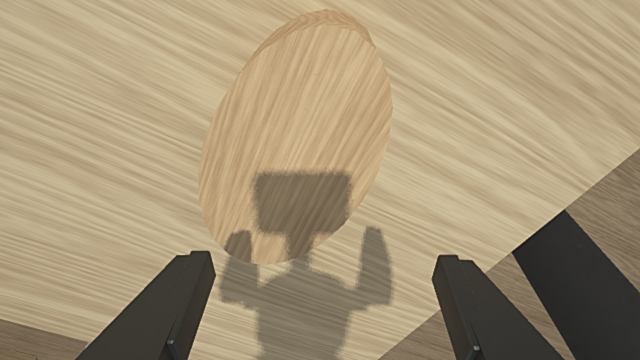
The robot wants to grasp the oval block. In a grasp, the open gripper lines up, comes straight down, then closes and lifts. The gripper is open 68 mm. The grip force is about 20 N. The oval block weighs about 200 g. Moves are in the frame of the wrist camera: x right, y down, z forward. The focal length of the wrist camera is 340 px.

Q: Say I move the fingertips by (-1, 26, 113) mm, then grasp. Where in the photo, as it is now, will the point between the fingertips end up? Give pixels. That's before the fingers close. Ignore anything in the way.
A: (320, 261)

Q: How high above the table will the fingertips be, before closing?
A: 24 mm

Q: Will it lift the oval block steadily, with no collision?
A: No
